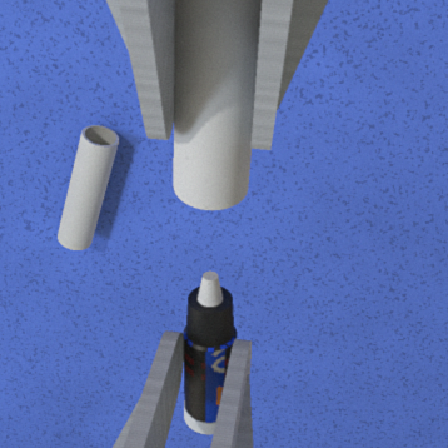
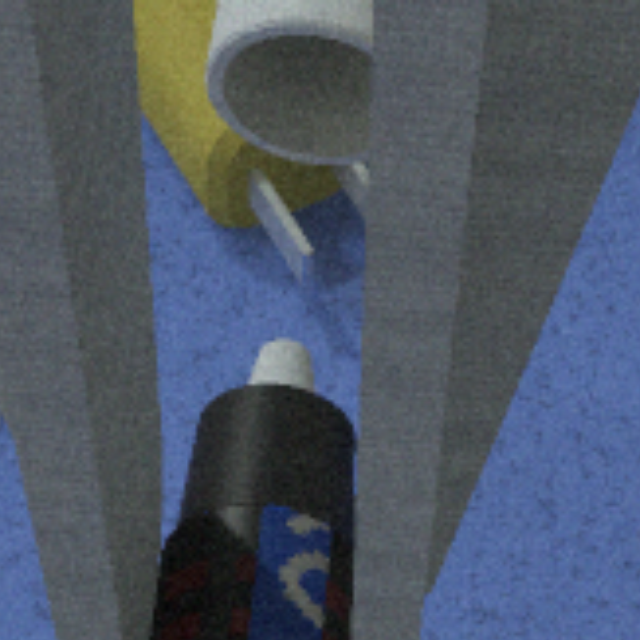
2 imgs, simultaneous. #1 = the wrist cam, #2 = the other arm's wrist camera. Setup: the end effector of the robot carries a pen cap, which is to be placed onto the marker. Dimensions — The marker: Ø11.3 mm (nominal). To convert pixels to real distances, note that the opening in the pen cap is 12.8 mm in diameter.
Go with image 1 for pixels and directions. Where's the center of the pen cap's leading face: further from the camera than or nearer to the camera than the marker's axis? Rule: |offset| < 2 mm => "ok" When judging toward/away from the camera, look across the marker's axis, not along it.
ok
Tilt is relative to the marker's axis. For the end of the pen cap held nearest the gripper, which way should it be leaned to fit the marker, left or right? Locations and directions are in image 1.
left
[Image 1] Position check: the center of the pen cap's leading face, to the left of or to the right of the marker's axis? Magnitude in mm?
0.0 mm
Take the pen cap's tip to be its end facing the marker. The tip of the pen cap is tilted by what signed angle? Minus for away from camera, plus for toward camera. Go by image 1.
-9°
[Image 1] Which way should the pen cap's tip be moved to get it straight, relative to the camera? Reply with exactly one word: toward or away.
toward
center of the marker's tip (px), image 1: (210, 275)
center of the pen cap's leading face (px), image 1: (210, 186)
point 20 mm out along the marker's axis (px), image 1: (210, 198)
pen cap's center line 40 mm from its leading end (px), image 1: (219, 7)
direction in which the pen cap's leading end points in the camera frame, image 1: [-0.05, 0.75, 0.66]
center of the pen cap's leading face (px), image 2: (313, 98)
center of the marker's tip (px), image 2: (285, 357)
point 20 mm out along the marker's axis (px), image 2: (310, 129)
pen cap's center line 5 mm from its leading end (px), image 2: (324, 38)
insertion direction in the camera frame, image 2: [-0.08, 0.89, -0.46]
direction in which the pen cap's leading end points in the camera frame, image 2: [-0.14, 0.94, -0.32]
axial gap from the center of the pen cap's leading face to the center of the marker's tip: 22.9 mm
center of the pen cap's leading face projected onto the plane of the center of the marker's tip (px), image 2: (285, 357)
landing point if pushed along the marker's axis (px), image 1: (210, 275)
